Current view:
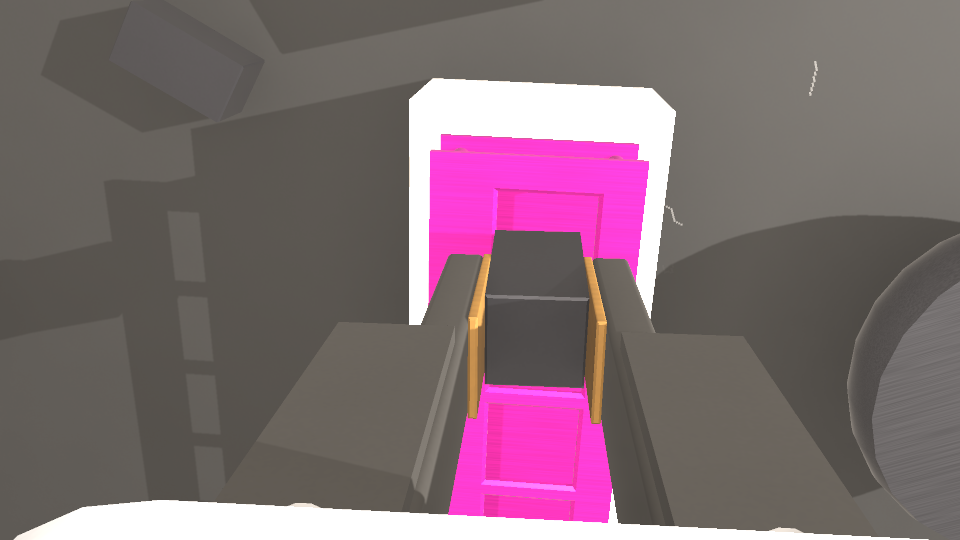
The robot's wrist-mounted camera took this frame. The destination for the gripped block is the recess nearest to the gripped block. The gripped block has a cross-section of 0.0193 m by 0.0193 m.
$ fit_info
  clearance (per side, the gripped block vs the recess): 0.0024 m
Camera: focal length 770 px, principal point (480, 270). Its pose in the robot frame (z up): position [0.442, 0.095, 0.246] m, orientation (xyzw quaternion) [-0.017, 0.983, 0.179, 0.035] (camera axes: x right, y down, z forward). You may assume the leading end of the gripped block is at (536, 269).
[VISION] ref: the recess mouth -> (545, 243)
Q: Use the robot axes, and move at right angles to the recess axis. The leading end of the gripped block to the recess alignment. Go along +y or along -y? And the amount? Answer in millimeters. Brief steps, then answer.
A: Move right ≈ 2.0 mm, along [-1.00, -0.04, 0.00]
Move farther from the camera ≈ -3.3 mm, along [-0.04, 1.00, 0.00]
y: 2.0 × -0.04 + -3.3 × 1.0 = -3.4 mm
Answer: 3.4 mm -y
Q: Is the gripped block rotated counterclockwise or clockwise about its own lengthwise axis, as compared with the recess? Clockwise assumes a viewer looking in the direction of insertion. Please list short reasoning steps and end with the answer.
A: Across its tip, its midline runs from (496, 268) to (575, 270)
Matched to the recess, that would run from (496, 267) to (575, 271)
So it's rolled about 2° counterclockwise
Answer: counterclockwise
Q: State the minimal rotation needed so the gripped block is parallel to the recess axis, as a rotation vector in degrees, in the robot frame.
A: [2, 0, 0]
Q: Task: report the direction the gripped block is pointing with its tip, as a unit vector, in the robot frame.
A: [0.00, -0.04, -1.00]
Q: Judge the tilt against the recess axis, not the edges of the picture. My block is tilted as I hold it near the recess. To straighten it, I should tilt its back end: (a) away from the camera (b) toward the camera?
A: b
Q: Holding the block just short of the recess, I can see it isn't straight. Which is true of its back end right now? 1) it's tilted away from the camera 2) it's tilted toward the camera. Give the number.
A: 1
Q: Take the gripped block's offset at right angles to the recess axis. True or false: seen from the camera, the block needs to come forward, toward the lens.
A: True
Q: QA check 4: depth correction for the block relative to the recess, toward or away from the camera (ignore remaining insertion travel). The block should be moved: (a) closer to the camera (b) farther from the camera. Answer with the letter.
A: a
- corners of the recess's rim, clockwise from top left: (497, 192), (599, 197), (590, 291), (493, 286)
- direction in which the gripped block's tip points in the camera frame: [0.07, -0.39, 0.92]
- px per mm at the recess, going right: 4.1
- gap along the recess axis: 9.3 mm
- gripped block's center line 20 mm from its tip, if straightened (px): (535, 302)
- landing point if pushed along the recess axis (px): (536, 255)
